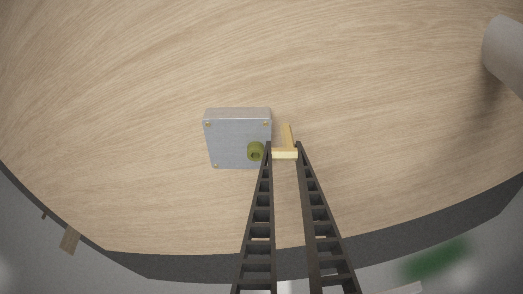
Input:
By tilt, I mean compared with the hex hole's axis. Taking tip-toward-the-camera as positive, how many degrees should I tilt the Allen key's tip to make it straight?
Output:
7 degrees
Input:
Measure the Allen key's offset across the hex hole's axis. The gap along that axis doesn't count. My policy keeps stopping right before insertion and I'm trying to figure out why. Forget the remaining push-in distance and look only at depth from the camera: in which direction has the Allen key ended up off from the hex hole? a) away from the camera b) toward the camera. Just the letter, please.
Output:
b
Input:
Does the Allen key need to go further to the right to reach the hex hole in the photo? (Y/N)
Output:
N
